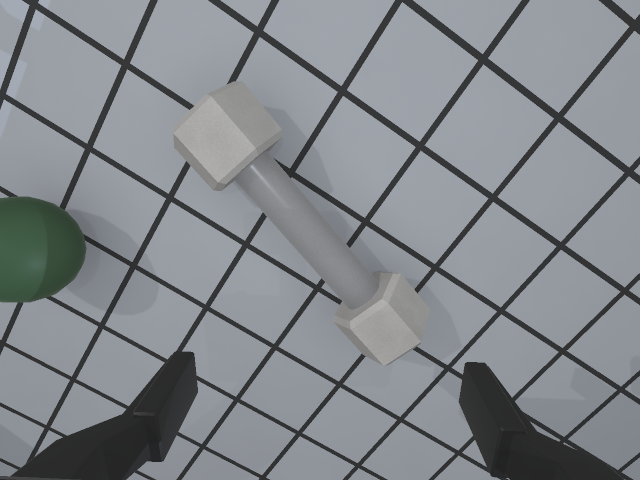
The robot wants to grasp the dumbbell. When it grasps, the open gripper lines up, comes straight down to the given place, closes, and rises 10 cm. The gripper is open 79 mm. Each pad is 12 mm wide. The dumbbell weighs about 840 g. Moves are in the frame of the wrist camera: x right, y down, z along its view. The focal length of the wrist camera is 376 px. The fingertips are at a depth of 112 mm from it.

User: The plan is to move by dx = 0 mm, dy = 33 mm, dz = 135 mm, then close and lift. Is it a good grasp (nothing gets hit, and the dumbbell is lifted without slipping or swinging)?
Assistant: No

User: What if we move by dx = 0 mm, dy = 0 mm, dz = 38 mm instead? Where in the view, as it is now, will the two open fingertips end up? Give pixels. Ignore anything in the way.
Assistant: [227, 339] and [425, 346]

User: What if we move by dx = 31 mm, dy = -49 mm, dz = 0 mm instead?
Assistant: [298, 210] and [564, 217]
